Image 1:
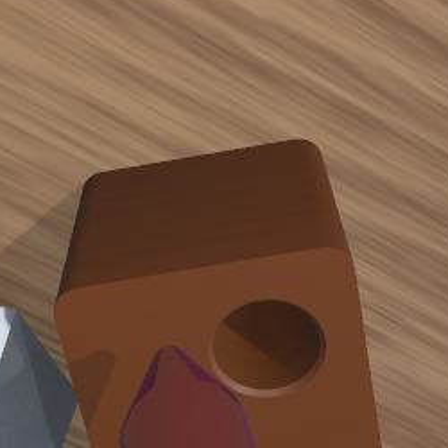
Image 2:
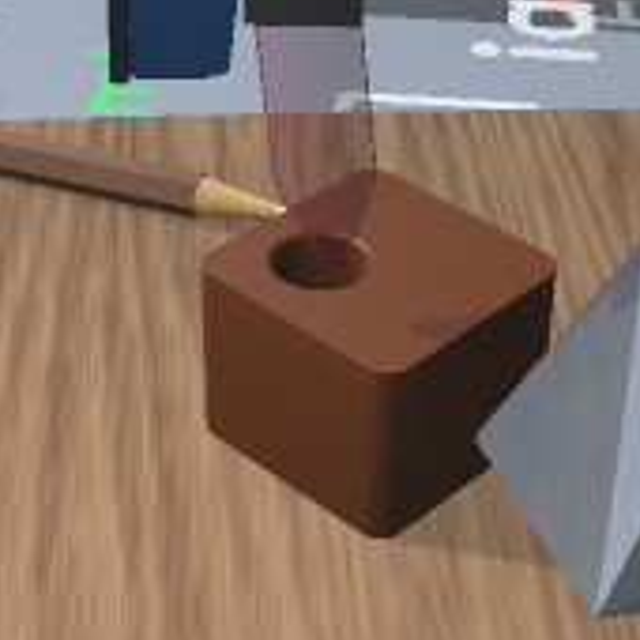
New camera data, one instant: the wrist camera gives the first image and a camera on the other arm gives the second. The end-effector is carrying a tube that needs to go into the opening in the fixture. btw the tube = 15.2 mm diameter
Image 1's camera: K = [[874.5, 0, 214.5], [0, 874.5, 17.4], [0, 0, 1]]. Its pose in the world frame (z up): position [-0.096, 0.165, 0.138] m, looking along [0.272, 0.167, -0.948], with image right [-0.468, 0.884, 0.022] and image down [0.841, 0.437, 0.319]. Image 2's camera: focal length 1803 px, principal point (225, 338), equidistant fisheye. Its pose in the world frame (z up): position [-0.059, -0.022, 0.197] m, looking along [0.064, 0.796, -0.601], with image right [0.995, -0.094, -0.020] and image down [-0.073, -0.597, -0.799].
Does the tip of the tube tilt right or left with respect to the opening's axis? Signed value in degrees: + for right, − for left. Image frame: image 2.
6
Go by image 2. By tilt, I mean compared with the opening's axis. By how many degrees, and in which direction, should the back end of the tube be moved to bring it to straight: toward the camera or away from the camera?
7°, toward the camera
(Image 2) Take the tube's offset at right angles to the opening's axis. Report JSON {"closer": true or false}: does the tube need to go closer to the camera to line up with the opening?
{"closer": false}
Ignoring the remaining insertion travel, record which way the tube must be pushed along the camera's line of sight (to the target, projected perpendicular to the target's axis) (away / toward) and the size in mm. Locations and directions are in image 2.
Away, 16 mm
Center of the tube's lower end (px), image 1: (168, 357)
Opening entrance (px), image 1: (267, 349)
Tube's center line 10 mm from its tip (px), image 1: (179, 412)
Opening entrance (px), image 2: (320, 259)
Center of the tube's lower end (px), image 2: (334, 261)
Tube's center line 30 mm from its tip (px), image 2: (314, 75)
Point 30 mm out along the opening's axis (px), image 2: (322, 95)
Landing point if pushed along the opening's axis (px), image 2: (333, 317)
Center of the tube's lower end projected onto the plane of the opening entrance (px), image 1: (170, 306)
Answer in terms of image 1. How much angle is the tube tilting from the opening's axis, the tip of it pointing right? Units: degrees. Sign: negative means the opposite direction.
-9
